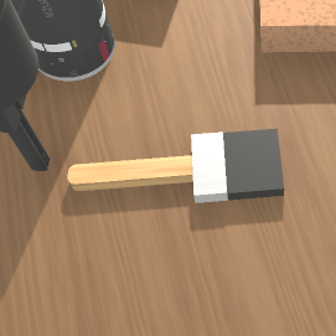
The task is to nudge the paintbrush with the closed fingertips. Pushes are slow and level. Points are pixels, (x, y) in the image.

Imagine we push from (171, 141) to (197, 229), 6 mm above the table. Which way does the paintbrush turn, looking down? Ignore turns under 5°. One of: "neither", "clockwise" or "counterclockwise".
counterclockwise
